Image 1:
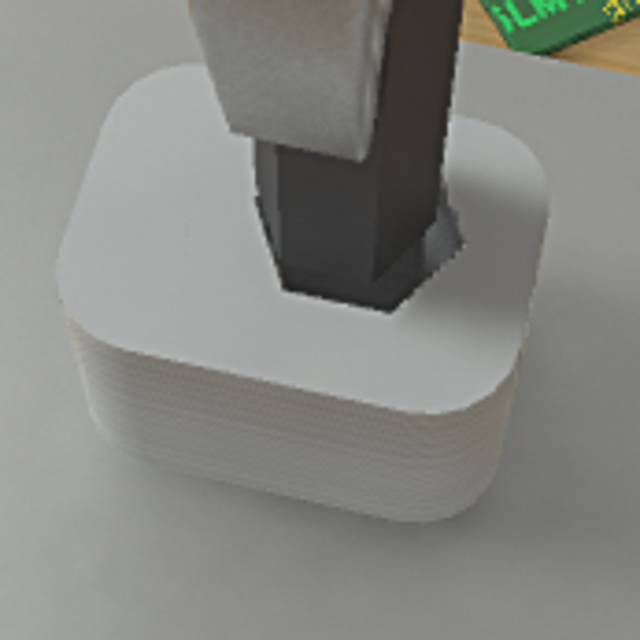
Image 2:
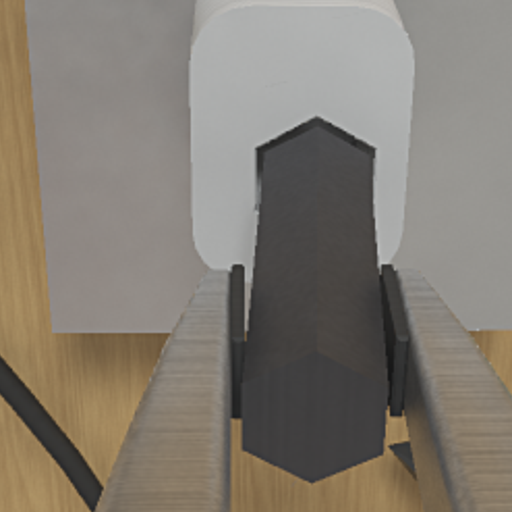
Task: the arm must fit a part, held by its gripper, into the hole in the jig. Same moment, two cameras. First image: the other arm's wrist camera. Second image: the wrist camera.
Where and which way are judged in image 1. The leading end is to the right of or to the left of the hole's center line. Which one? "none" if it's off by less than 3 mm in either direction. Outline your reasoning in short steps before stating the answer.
Leading end at [344, 202], hole at [359, 220]
Gap along the axis ≈ 3.5 mm
Pushed straight in, it lands at [344, 217]
Its miss has a component of 15.2 px to the left
Scale that way ≈ 8.72 px/mm
Offset = 15.2 / 8.72 = 1.7 mm
=> none
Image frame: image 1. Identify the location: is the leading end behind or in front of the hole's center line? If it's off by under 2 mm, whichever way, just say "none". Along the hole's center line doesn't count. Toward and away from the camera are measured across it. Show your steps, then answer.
Image 1: leading end at [344, 202], hole at [359, 220]
Image 2: leading end at [316, 180], hole at [314, 180]
Let g be the gap along the axis, d the offset away from image 1's camera, and s the offset to the right in image 1
s ≈ -1.7 mm
In image 1 it looks 2.0 mm out along the axis: 0.48 g + 0.88 d + 0.01 s = 2.0
In image 2 it looks 0.2 mm across the axis (right is positive): 1.0 d + 0.06 s = 0.2
Solving: g = 3.6 mm, d = 0.3 mm
=> none
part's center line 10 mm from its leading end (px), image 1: [346, 163]
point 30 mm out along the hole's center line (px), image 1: [363, 78]
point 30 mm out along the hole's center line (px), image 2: [326, 266]
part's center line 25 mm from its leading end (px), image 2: [315, 254]
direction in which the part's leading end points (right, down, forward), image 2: [0.02, -0.47, 0.88]
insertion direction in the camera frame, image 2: [-0.04, -0.44, 0.89]
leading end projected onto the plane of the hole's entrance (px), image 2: [314, 171]
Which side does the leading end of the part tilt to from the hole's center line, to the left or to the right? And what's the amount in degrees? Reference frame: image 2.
right, 4 deg
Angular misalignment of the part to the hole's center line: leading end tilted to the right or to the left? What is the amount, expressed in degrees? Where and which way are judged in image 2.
right, 4 deg
